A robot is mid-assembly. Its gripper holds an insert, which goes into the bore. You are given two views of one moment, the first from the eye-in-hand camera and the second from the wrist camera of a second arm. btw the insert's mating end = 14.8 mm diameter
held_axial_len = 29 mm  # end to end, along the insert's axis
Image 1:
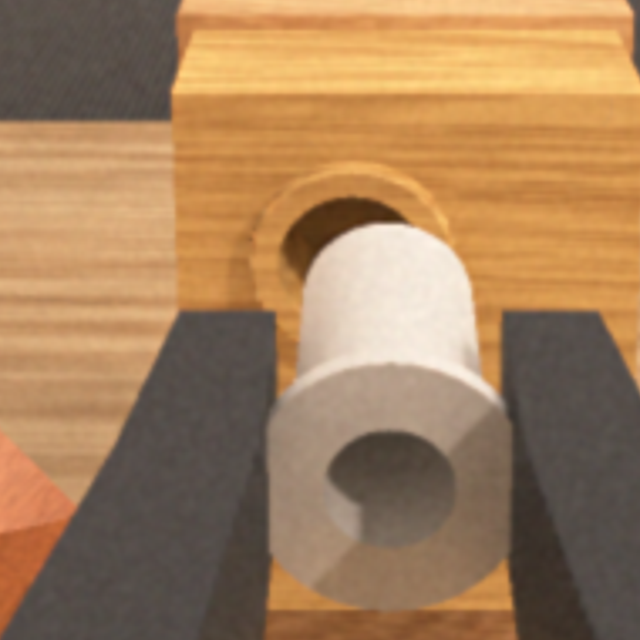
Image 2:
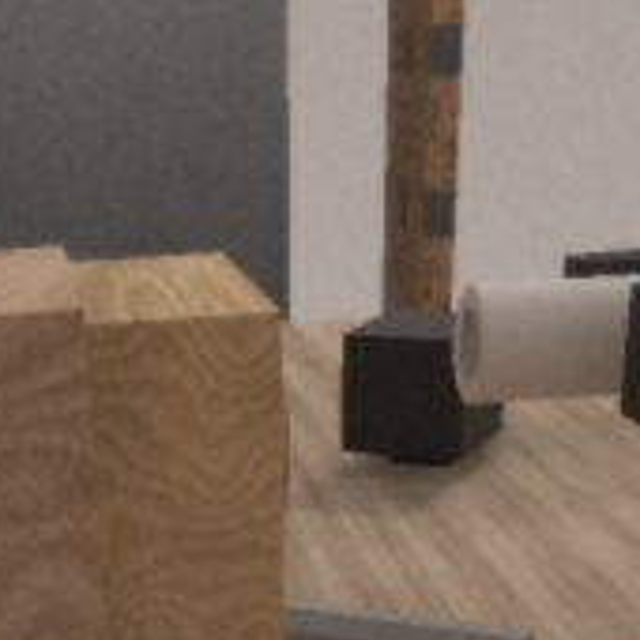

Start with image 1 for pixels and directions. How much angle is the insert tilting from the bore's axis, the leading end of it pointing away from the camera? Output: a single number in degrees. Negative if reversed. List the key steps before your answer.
Leading end at [387, 301]
20 mm back along its center line: [389, 421]
If it were straight, that would be at [389, 419]
The difference has a component of 2.7 px away from the camera
At about 11.79 px/mm, that's 2.7 / 11.79 = 0.2 mm
Its rear end leans asin(0.2 / 20) = 1° that way, so its leading end points toward the camera
=> -1
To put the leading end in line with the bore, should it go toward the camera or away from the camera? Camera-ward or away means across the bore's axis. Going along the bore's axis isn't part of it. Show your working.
Image 1: leading end at [387, 301], bore at [352, 265]
Image 2: leading end at [469, 345], bore at [276, 433]
Let g be the gap along the axis, d the offset away from image 1's camera, and s the offset to the right in image 1
s ≈ 3.4 mm
In image 1 it looks 3.0 mm out along the axis: 0.42 g + 0.91 d - 0.02 s = 3.0
In image 2 it looks 25.7 mm out along the axis: 0.99 g - 0.04 d - 0.15 s = 25.7
Solving: g = 26.1 mm, d = -8.7 mm
=> away
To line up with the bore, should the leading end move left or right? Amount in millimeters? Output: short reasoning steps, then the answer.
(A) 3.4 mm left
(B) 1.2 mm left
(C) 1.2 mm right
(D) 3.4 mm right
Leading end at [387, 301], bore at [352, 265]
Gap along the axis ≈ 26.2 mm
Pushed straight in, it lands at [385, 187]
Its miss has a component of 32.8 px right
Scale that way ≈ 9.65 px/mm
Offset = 32.8 / 9.65 = 3.4 mm
=> A
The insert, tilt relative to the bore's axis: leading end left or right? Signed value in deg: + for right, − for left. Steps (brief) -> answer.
Leading end at [387, 301]
20 mm back along its center line: [389, 421]
If it were straight, that would be at [389, 419]
The difference has a component of 0.2 px left
At about 13.12 px/mm, that's 0.2 / 13.12 = 0.0 mm
Its rear end leans asin(0.0 / 20) = 0° that way
=> 0
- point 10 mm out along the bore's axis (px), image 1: [350, 309]
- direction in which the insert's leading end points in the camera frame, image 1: [0.00, -0.25, 0.97]
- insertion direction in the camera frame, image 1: [0.00, -0.23, 0.97]
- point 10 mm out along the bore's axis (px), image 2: [351, 428]
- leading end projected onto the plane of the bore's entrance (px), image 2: [270, 358]
